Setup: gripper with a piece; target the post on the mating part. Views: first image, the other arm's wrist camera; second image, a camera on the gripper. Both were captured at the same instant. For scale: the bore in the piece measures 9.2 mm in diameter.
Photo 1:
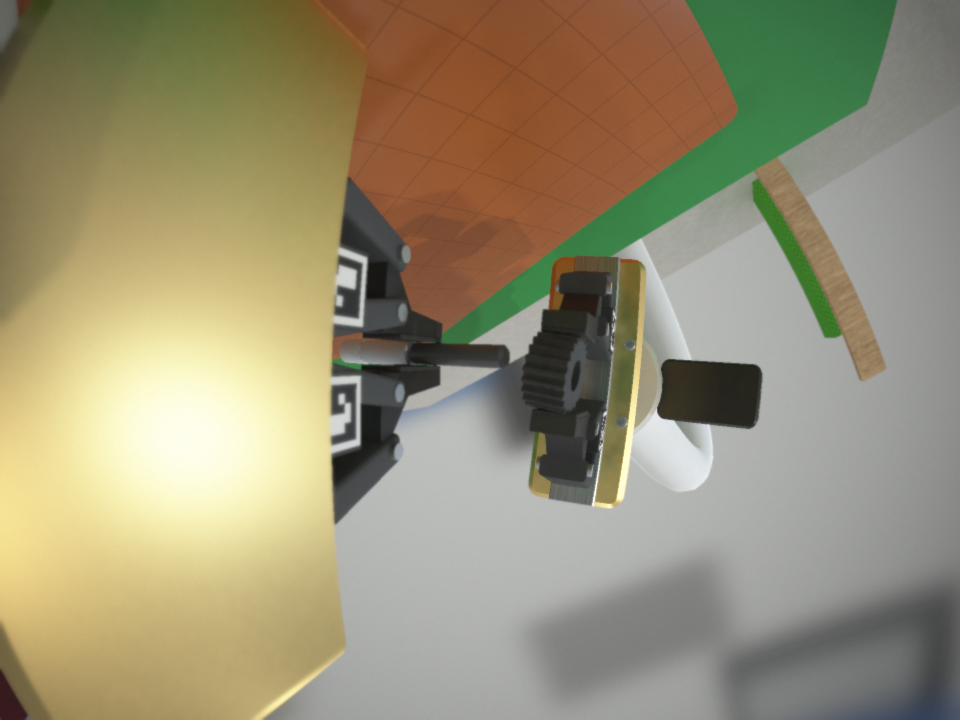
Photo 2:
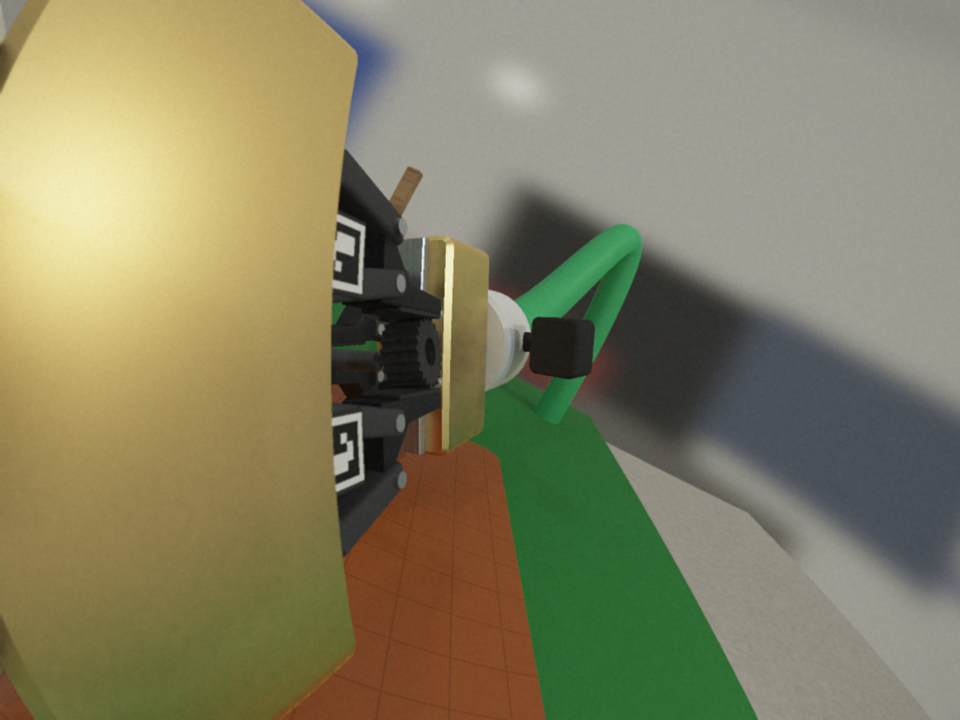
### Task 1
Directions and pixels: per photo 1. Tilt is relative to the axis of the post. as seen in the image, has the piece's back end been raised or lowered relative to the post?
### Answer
it's been lowered.
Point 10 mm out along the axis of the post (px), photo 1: (538, 358)
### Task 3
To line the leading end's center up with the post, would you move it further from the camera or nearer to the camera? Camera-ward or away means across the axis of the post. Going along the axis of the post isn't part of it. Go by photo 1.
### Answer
Nearer
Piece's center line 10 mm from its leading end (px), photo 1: (568, 374)
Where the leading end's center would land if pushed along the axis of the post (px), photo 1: (511, 367)
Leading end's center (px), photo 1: (536, 368)
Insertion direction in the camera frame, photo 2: [-0.97, -0.05, 0.22]
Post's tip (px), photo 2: (380, 361)
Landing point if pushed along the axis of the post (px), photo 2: (374, 353)
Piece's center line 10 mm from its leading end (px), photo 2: (424, 352)
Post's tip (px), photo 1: (506, 356)
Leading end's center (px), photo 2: (396, 354)
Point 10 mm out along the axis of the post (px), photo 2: (406, 363)
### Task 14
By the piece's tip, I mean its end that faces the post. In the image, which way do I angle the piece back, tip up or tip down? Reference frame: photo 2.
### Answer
Tip up
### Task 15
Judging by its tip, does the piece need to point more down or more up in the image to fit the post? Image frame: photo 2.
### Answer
up
